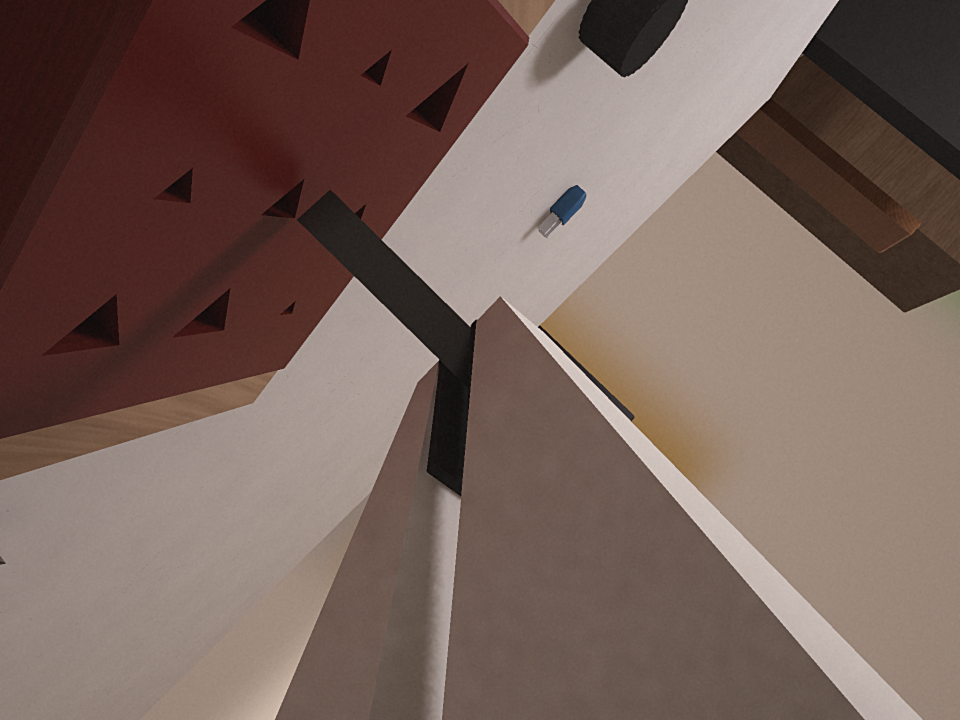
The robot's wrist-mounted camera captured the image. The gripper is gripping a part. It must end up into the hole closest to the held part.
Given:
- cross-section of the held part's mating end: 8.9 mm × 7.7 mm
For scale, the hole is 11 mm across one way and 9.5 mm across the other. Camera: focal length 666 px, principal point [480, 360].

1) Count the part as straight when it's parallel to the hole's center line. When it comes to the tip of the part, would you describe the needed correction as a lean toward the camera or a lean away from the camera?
Away
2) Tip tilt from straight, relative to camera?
9° toward the camera.
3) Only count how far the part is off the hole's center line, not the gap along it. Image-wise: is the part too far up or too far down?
Too far up
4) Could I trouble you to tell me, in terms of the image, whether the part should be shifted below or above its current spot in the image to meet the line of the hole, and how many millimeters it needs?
Below, 3.2 mm
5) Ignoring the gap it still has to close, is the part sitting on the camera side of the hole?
No
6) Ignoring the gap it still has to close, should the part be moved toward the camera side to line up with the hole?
Yes
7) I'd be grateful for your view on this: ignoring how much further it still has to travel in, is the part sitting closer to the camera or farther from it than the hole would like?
farther
